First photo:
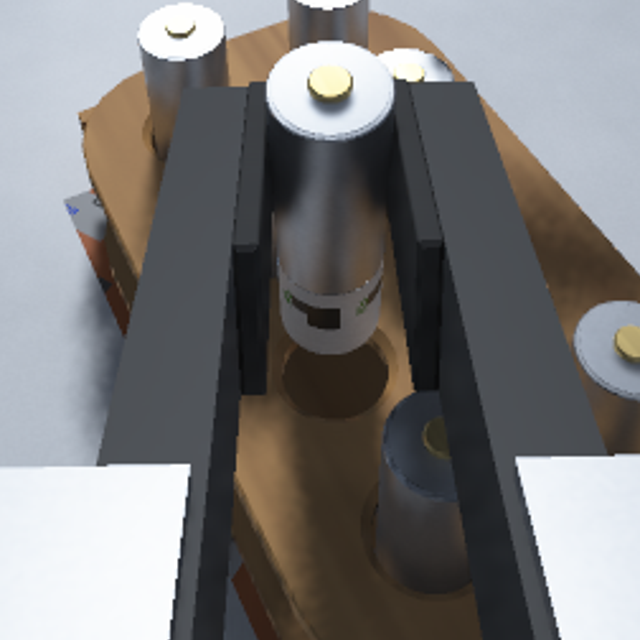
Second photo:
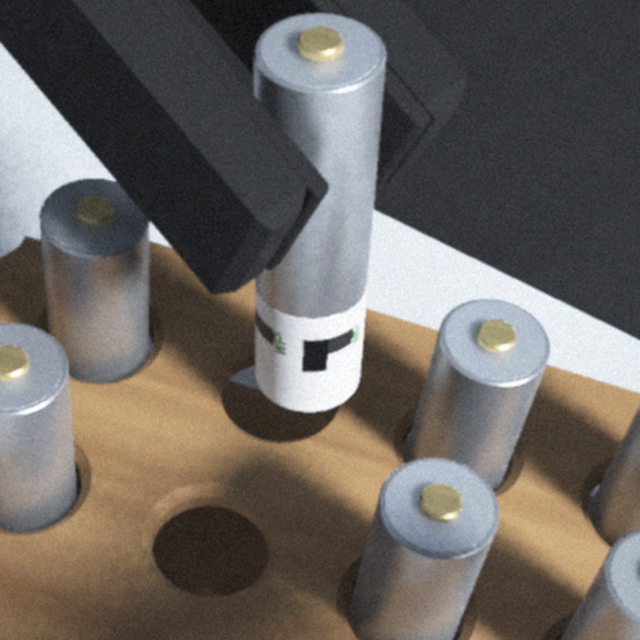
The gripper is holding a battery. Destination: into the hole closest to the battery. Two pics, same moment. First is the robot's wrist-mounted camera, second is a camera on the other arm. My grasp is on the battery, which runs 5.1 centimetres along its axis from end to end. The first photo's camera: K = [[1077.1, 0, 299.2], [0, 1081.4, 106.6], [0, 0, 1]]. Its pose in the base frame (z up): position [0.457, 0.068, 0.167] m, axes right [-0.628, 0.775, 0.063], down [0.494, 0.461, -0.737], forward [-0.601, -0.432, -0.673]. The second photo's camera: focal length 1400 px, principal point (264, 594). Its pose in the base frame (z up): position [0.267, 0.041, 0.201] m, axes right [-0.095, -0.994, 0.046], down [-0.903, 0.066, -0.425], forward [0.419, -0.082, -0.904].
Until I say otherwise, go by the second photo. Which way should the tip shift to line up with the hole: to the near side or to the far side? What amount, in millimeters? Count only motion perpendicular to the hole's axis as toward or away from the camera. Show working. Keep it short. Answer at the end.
The second photo: tip at (307, 374), hole at (276, 390)
The first photo: tip at (330, 310), hole at (334, 365)
Let g be the gap along the axis, d the offset away from the second photo's camera, and s the offset to the right in the second photo
s ≈ 4.0 mm
In the second photo it looks 2.7 mm out along the axis: 0.63 g + 0.78 d - 0.01 s = 2.7
In the first photo it looks 7.7 mm out along the axis: 0.53 g - 0.54 d + 0.66 s = 7.7
Solving: g = 7.2 mm, d = -2.3 mm
So: 2.3 mm to the far side
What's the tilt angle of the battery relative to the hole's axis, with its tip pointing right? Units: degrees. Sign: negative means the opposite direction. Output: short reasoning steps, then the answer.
Tip at (307, 374)
50 mm back along its center line: (320, 49)
If it were straight, that would be at (356, 73)
The difference has a component of 39.5 px left
At about 9.34 px/mm, that's 39.5 / 9.34 = 4.2 mm
Its back end leans asin(4.2 / 50) = 5° that way, so its tip points right
So: 5
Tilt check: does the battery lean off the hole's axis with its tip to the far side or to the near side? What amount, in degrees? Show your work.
If it were straight, the battery would be seen about 40° from end-on
It's seen about 44° from end-on
Its back end leans 44 - 40 = 4° to the far side, so its tip points to the near side
So: 4° to the near side
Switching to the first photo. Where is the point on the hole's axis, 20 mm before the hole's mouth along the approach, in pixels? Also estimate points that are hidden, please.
(334, 284)
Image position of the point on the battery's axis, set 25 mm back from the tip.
(330, 215)
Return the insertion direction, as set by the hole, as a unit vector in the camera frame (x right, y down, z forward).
[0.02, 0.71, 0.71]
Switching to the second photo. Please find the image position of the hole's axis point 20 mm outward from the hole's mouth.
(289, 293)
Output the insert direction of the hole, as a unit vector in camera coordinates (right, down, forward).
[-0.08, 0.50, 0.86]
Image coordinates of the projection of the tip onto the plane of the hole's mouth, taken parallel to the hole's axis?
(302, 407)
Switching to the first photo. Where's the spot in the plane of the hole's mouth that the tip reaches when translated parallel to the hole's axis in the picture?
(330, 338)
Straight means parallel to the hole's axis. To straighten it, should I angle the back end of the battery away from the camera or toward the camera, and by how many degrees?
Away from the camera, 6 degrees
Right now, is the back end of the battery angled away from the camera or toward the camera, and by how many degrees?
Toward the camera, 6 degrees
